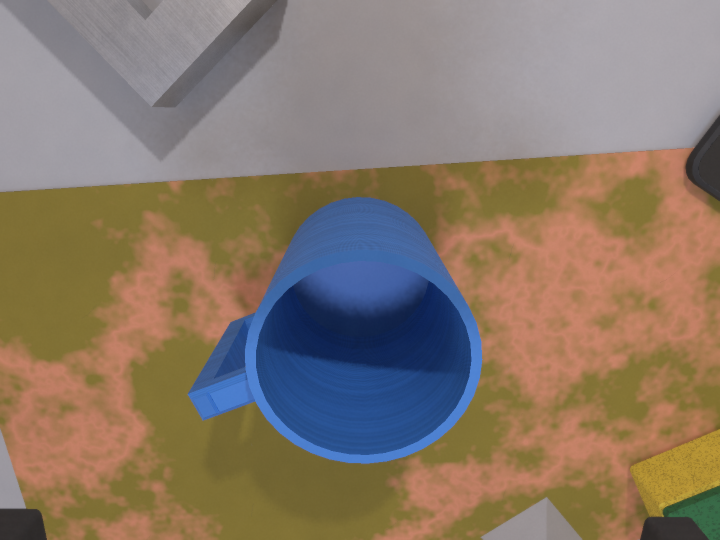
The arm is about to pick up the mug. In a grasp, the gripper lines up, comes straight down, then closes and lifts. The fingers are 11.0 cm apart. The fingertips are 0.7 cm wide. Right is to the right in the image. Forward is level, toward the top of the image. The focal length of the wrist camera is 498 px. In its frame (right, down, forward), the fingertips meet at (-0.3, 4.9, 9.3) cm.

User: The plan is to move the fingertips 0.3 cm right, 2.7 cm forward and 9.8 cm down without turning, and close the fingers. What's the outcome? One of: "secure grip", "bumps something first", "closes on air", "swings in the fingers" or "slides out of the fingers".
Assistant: slides out of the fingers
